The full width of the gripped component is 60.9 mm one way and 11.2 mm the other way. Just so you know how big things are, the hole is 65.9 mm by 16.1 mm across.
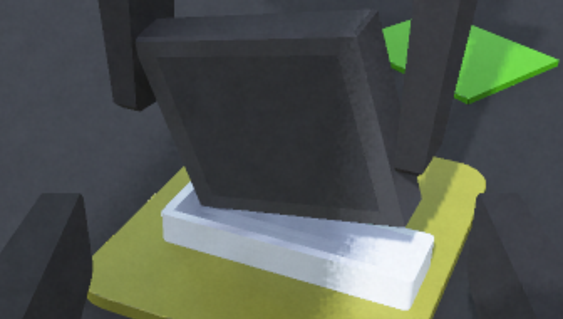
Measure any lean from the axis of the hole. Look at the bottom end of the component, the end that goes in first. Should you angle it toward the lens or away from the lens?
toward

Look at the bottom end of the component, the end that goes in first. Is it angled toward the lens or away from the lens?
away

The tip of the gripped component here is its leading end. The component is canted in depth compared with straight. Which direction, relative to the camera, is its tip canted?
Away from the camera

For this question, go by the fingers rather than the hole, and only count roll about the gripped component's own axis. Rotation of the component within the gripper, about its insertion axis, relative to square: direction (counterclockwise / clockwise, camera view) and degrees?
clockwise, 5°

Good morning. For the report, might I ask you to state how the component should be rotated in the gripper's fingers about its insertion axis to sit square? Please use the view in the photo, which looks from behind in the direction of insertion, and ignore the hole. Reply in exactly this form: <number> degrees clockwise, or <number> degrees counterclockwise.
5 degrees counterclockwise

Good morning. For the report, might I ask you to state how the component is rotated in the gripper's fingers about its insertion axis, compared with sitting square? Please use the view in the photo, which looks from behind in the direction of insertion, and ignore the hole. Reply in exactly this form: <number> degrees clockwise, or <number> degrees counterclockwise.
5 degrees clockwise

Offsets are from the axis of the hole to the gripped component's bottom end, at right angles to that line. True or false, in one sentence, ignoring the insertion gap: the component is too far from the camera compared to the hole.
False, it is not too far from the camera.

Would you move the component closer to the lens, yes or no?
No

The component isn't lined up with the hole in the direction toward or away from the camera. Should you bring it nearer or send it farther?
Farther

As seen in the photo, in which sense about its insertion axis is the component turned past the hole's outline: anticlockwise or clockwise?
clockwise

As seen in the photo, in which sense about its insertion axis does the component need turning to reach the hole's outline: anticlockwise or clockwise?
anticlockwise

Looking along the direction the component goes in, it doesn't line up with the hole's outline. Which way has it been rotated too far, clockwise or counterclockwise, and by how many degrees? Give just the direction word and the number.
clockwise 6

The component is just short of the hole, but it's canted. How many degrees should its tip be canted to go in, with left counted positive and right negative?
+17°

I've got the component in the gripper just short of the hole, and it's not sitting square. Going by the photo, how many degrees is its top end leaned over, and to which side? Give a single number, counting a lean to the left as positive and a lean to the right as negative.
17°

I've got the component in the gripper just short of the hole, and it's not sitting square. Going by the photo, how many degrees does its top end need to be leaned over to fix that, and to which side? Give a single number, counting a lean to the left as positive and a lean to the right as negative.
-17°

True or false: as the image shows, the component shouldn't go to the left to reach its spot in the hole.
False

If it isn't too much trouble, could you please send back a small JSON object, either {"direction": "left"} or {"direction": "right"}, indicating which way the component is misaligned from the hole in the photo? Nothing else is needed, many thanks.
{"direction": "right"}

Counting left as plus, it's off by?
-2.6 mm
